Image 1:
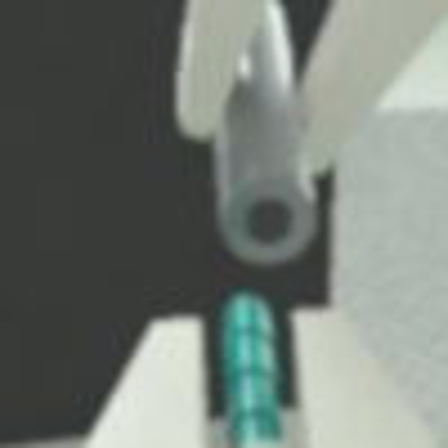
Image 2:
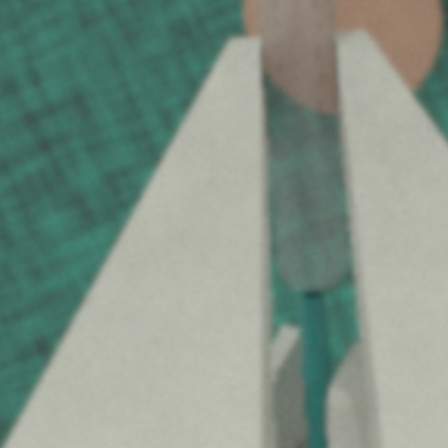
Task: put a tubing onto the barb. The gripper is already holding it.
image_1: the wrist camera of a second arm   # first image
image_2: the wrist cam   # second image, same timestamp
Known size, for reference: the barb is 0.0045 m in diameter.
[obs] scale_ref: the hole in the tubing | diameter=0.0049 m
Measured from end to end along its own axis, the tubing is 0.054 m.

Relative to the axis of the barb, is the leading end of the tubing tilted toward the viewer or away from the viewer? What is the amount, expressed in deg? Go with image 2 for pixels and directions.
Toward, 1 degree
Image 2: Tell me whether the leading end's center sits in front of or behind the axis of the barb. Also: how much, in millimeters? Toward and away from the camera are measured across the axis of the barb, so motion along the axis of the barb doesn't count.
In front, 5.7 mm
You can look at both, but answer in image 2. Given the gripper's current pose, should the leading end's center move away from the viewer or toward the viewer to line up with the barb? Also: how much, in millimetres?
Away, 5.7 mm
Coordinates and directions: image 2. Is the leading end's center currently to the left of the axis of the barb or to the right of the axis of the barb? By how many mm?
Right, 0.3 mm
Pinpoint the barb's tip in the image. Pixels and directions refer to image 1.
(246, 313)
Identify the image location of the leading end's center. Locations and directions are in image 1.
(268, 221)
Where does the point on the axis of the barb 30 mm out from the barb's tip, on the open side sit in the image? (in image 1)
(237, 176)
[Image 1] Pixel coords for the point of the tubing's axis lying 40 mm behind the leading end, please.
(250, 69)
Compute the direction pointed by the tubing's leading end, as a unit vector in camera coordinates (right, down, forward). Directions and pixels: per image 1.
[0.09, 0.36, -0.93]
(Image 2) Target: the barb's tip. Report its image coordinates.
(312, 293)
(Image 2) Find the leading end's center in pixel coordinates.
(313, 269)
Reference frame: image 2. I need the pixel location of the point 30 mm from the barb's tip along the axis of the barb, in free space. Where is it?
(300, 98)
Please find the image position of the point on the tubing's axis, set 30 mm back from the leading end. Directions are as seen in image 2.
(299, 62)
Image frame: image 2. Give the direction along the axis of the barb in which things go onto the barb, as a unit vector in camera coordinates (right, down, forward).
[0.04, 0.92, 0.40]
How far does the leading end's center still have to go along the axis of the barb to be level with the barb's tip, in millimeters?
8.2 mm
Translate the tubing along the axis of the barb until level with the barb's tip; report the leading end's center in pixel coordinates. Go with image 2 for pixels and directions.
(316, 321)
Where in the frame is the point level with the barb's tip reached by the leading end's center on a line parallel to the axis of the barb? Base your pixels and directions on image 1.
(272, 261)
